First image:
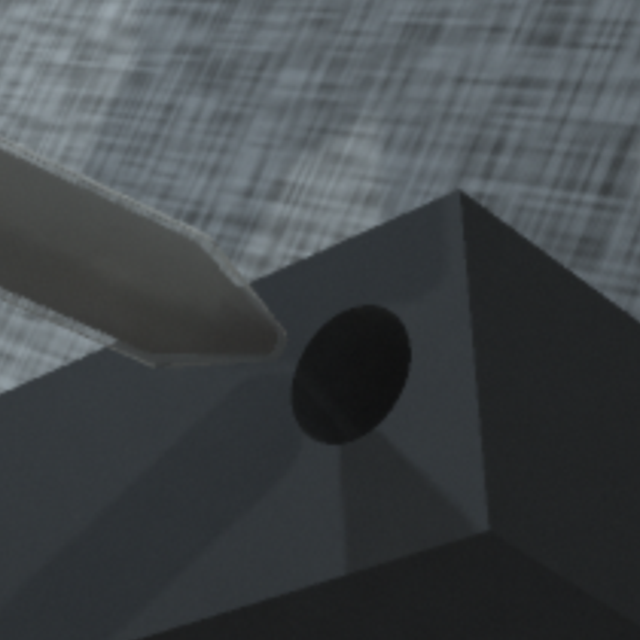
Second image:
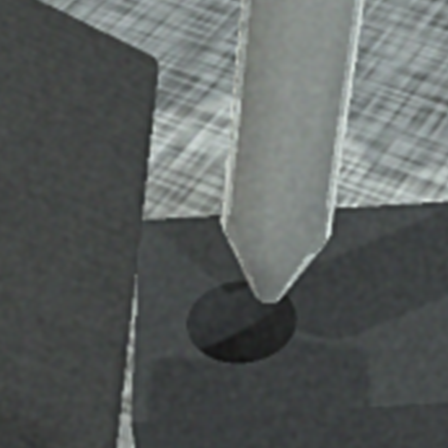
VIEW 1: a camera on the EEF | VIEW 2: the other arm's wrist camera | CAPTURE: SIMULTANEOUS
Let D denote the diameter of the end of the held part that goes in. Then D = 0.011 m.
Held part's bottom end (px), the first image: (275,344)
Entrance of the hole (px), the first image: (349,373)
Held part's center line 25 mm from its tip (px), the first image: (15,225)
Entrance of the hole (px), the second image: (241,320)
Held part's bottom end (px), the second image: (268,293)
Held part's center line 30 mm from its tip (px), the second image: (295,61)
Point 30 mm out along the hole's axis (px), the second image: (221,105)
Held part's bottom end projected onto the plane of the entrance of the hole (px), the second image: (270,327)
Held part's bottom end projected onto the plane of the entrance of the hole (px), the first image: (318,372)
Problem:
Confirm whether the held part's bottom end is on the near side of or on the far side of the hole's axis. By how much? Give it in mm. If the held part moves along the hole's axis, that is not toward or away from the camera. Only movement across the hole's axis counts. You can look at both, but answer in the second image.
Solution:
Near side, 1.3 mm
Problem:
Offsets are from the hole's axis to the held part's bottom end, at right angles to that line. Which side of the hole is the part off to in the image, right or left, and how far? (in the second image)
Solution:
Right, 3.0 mm
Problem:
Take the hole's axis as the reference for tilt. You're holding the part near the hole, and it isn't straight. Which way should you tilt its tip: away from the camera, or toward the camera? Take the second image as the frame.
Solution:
away
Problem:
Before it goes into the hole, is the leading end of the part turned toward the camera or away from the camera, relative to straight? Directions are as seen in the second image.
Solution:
toward
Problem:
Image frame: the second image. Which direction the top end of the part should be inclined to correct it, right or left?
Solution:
It should be inclined to the left.
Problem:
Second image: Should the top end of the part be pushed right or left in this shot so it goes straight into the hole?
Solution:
Left.
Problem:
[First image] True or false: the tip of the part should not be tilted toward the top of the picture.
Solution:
True
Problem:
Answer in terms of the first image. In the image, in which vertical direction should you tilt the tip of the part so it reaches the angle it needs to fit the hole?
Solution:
Down
